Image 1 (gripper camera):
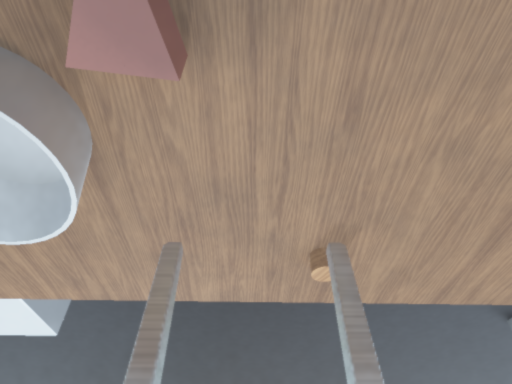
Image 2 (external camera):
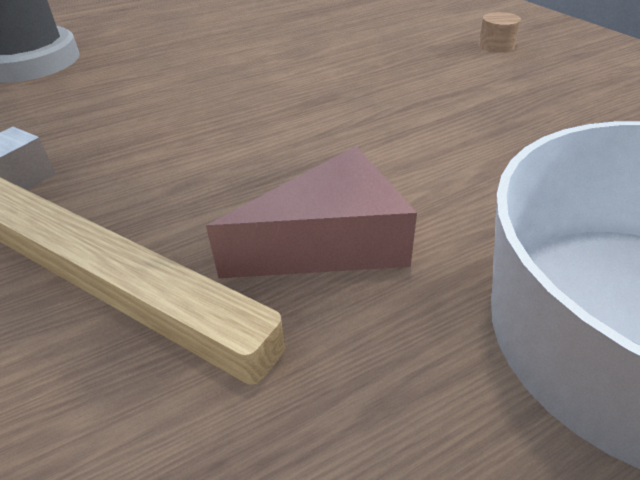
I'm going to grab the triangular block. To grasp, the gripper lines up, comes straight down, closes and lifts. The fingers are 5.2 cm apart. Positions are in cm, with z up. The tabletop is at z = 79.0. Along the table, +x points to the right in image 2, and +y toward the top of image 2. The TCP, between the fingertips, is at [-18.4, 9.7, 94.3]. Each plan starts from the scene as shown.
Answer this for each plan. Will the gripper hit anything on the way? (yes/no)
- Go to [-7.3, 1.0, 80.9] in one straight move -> yes
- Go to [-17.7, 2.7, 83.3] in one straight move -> no
